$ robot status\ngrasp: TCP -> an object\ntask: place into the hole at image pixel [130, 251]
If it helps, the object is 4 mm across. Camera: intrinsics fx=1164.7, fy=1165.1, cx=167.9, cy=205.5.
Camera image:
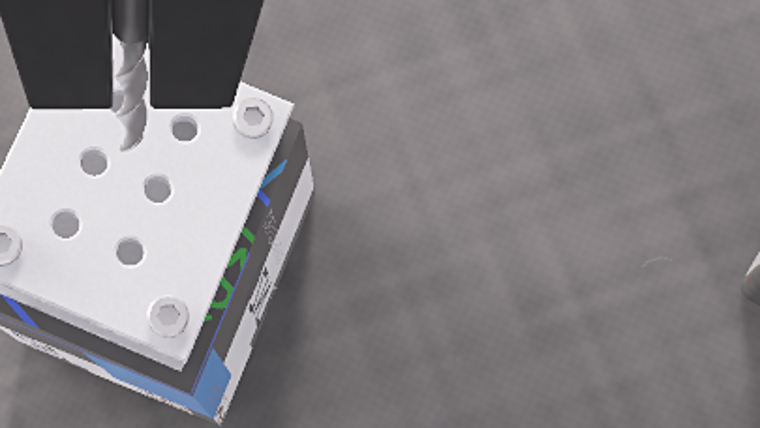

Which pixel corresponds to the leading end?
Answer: (131, 142)

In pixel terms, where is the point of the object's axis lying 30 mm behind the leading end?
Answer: (130, 20)

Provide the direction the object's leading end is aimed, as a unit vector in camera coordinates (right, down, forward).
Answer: [-0.03, 0.38, 0.92]

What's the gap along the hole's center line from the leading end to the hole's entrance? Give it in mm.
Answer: Hard to tell from nearly end-on: probably 25 to 45 mm. A side view would settle it.

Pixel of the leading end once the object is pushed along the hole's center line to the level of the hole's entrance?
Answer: (128, 208)

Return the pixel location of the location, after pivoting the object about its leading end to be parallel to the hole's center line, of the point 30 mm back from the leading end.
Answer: (135, 62)

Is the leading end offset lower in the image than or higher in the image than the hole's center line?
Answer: Higher

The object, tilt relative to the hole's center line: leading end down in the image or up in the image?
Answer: Down

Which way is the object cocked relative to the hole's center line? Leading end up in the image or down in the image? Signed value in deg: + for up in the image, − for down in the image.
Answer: -9

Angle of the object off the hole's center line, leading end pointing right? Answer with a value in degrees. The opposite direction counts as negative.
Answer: 1

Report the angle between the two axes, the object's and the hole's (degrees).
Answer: 9°
